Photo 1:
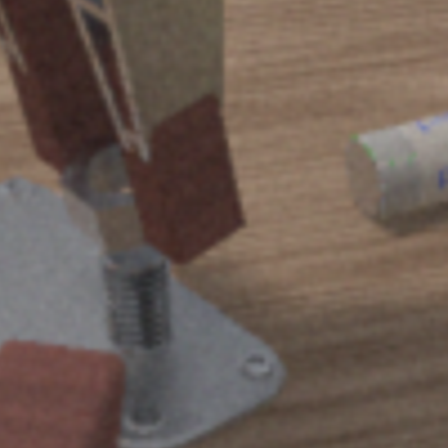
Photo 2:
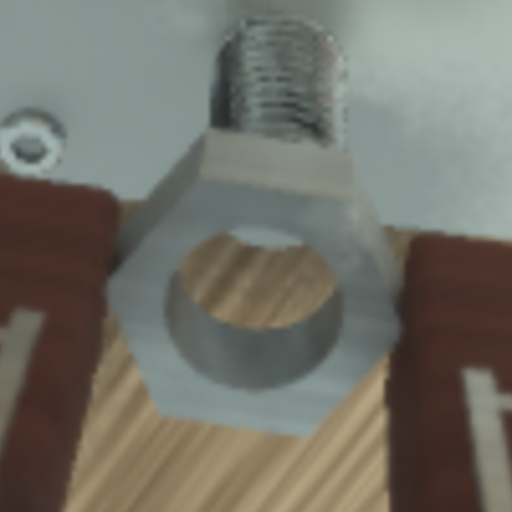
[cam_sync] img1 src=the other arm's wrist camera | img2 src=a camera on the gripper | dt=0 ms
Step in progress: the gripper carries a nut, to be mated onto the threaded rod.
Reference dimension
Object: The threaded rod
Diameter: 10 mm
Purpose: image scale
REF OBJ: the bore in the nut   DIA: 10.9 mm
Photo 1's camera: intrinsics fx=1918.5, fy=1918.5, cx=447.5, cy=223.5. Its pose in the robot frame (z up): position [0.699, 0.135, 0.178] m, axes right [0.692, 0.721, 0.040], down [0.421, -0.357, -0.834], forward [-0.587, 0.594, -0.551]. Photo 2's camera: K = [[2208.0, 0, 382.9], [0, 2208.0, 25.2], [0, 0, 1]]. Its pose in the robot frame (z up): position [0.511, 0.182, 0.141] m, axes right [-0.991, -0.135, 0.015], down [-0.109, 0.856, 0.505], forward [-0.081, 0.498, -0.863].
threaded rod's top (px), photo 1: (134, 249)
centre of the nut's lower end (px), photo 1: (135, 212)
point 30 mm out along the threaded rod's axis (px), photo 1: (123, 67)
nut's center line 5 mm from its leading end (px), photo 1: (128, 186)
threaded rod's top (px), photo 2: (274, 193)
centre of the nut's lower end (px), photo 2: (259, 252)
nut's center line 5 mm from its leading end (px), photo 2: (256, 285)
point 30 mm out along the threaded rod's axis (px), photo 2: (259, 502)
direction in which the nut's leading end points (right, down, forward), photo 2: [-0.01, -0.31, 0.95]
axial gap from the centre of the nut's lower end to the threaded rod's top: 7 mm
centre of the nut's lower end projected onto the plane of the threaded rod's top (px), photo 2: (263, 192)
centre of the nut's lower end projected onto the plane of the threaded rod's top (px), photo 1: (137, 251)

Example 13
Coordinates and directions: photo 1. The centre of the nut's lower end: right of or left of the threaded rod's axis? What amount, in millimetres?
0 mm

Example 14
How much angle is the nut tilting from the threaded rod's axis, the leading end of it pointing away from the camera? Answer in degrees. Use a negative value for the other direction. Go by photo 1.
8

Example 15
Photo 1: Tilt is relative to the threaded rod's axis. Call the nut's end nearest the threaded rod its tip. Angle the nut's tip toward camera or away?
toward

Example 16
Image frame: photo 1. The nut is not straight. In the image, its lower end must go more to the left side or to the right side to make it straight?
left

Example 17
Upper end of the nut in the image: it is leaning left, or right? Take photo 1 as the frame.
left

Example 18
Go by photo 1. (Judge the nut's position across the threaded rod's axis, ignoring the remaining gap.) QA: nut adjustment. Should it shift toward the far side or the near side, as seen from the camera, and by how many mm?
Far side, 1 mm

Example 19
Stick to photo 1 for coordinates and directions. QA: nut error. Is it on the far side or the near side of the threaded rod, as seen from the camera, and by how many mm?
Near side, 1 mm
